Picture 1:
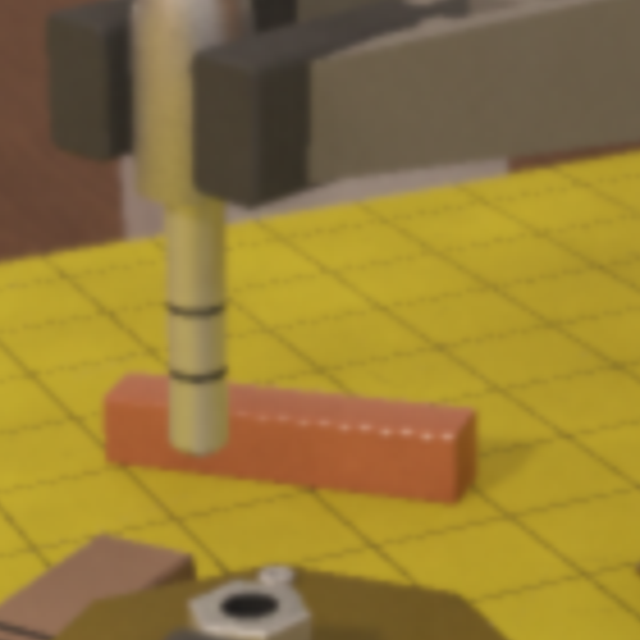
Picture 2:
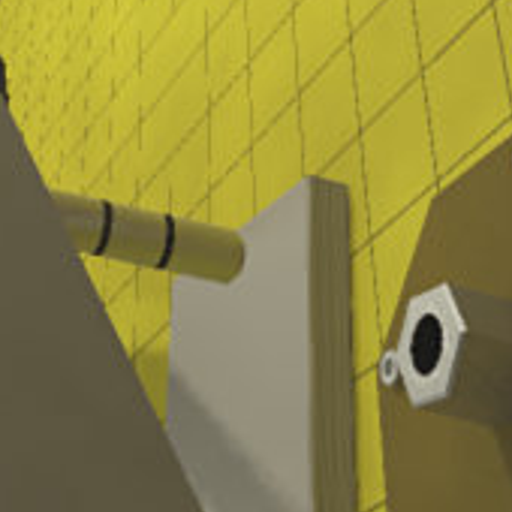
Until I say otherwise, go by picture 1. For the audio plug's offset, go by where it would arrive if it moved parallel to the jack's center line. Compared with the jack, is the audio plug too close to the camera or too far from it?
Too close
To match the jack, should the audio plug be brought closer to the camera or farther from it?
Farther
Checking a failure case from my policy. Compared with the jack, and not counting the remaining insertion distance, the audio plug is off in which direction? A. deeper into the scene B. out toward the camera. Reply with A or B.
B
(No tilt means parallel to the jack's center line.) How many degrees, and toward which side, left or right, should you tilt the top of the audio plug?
1.8 degrees, left
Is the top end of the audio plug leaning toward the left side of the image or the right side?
Right side
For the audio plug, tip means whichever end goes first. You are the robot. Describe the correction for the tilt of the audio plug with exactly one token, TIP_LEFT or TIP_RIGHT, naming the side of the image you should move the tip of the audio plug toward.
TIP_RIGHT
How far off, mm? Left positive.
5 mm
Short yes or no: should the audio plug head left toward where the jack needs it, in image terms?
No
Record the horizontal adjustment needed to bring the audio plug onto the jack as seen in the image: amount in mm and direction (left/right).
5 mm right
